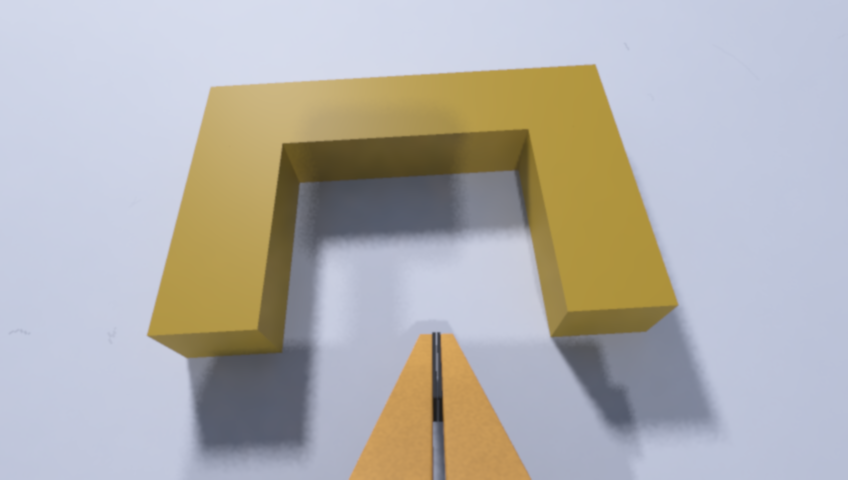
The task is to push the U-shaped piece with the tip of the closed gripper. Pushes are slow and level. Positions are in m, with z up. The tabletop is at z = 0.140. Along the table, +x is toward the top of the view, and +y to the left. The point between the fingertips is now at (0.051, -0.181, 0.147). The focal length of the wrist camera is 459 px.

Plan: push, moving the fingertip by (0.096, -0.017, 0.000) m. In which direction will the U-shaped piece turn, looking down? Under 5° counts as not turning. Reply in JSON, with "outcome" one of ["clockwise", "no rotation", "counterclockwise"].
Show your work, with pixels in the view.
The push goes from (436, 343) to (483, 64).
In the view, it goes mostly up.
The center of mass is at (408, 175). Projected to the push's height, it's at (408, 180).
The push's line passes right of the center of mass.
Pushing up, right of the center of mass, turns it counterclockwise.
Answer: {"outcome": "counterclockwise"}

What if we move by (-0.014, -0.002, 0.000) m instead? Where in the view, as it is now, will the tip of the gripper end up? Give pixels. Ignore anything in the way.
(445, 404)

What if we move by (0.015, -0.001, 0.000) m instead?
(439, 284)
